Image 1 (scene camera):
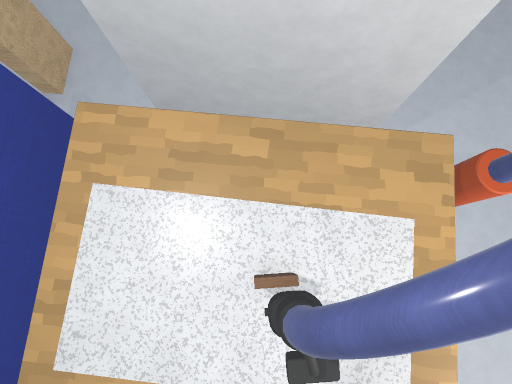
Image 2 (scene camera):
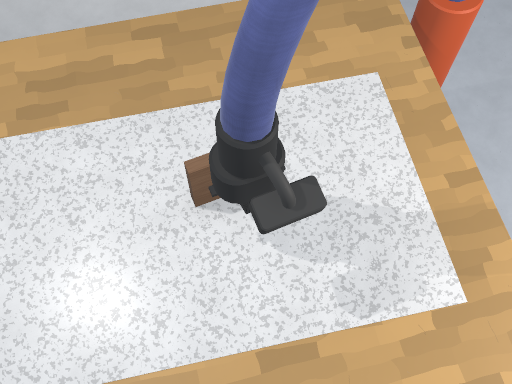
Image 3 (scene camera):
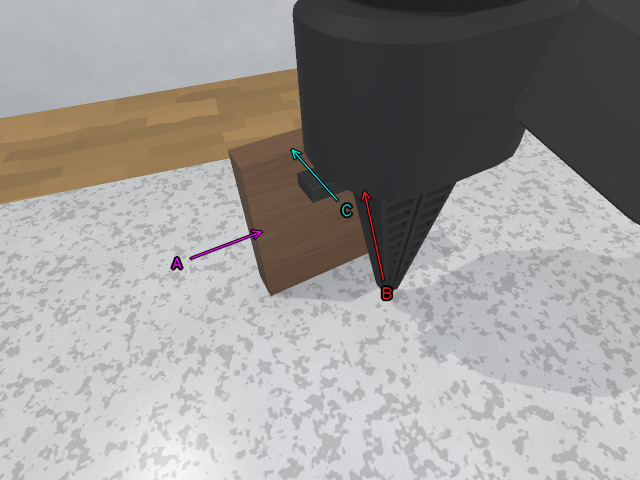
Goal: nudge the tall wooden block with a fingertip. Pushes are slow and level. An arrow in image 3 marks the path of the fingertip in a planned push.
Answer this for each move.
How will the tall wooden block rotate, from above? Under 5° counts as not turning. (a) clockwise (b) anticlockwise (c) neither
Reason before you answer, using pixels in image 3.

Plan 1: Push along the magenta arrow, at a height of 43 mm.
Center of mass: (313, 210)
Path: (191, 258) to (260, 231)
The line of the push goes through the center of mass.
That leaves almost no lever to turn it.
Answer: c
